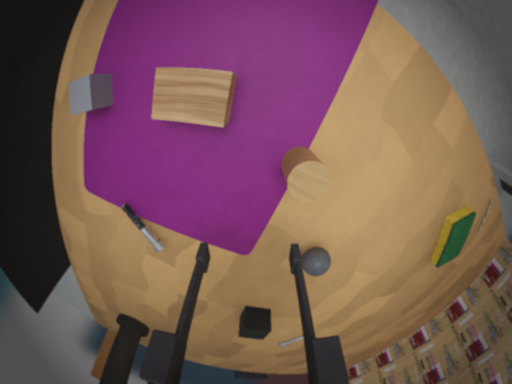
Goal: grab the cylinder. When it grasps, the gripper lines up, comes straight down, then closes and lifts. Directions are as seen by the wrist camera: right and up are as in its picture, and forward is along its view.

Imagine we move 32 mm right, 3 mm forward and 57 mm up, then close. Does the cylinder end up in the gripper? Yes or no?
Yes
